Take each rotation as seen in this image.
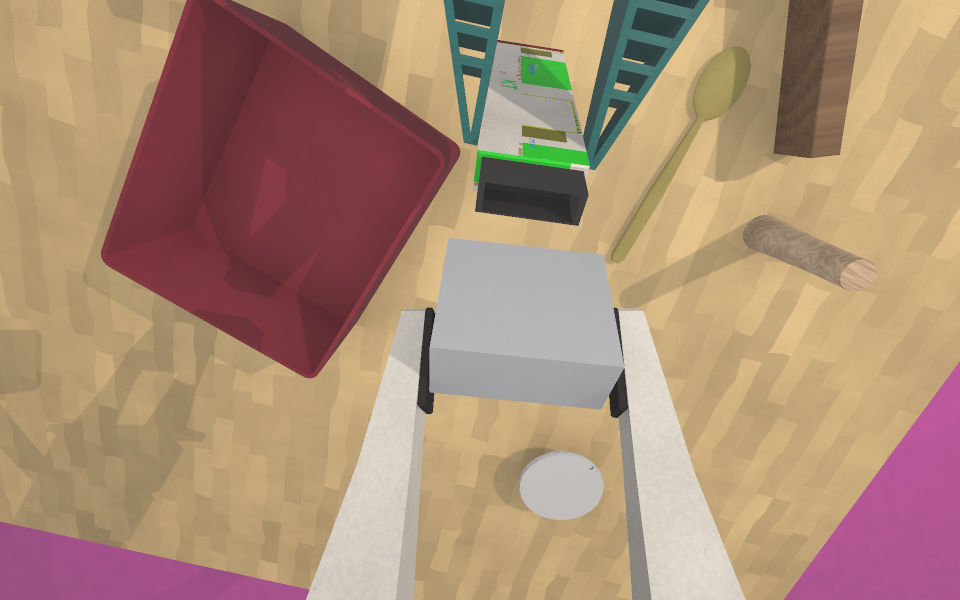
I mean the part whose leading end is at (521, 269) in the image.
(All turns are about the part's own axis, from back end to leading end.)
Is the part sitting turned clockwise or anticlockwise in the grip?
clockwise
